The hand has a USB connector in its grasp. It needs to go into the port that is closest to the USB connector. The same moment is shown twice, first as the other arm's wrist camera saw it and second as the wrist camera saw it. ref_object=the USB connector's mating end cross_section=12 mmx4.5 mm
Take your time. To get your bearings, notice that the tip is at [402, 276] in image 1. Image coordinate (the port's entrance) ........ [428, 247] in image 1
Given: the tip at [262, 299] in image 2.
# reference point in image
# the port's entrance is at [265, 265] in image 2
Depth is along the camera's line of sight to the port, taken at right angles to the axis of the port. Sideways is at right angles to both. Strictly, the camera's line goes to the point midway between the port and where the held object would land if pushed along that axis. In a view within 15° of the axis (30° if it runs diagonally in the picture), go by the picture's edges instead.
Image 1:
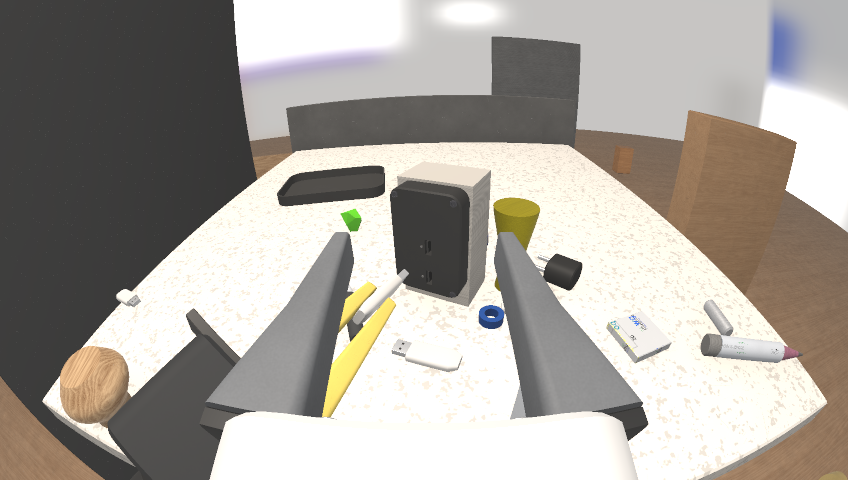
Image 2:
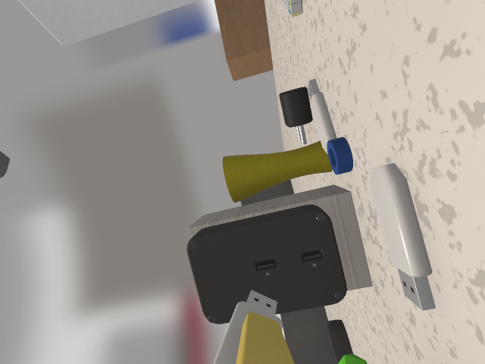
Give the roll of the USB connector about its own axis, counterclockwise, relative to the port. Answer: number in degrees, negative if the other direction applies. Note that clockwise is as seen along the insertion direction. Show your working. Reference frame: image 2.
Across its tip, its midline runs from [249, 293] to [275, 306]
Matched to the port, that would run from [249, 301] to [276, 298]
So it's rolled about 34° clockwise
Final answer: -34

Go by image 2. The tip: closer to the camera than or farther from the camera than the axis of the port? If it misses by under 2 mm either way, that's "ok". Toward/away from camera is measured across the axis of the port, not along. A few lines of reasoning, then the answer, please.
Image 2: tip at [262, 299], port at [265, 265]
Image 1: tip at [402, 276], port at [428, 247]
Let g be the gap along the axis, d the offset away from image 2's camera, and s the offset to the right in image 2
s ≈ -0.4 mm
In image 2 it looks 14.2 mm out along the axis: 0.39 g + 0.92 d = 14.2
In image 1 it looks 24.9 mm out along the axis: 0.65 g + 0.27 d + 0.71 s = 24.9
Solving: g = 39.2 mm, d = -1.2 mm
Final answer: ok

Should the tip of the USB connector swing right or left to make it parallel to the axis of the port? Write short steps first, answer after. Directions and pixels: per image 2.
Tip at [262, 299]
10 mm back along its center line: [259, 313]
If it were straight, that would be at [261, 313]
The difference has a component of 2.2 px left
At about 2.57 px/mm, that's 2.2 / 2.57 = 0.9 mm
Its back end leans asin(0.9 / 10) = 5° that way, so its tip points right
Final answer: Left
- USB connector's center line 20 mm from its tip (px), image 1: [386, 291]
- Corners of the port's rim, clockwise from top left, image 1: [424, 239], [430, 241], [431, 255], [425, 254]
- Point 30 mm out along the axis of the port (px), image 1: [408, 268]
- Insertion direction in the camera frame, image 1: [0.46, -0.45, 0.77]
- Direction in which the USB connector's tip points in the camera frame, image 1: [0.44, -0.38, 0.81]
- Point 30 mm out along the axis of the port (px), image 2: [263, 291]
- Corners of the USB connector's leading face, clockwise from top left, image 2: [251, 289], [277, 301], [273, 310], [247, 298]
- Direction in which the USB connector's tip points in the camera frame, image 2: [0.19, -0.07, 0.98]
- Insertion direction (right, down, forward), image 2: [0.11, -0.07, 0.99]
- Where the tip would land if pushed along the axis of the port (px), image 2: [264, 263]
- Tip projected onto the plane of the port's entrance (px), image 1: [429, 248]

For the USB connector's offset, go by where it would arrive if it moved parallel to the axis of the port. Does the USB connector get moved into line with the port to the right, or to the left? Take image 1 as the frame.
left
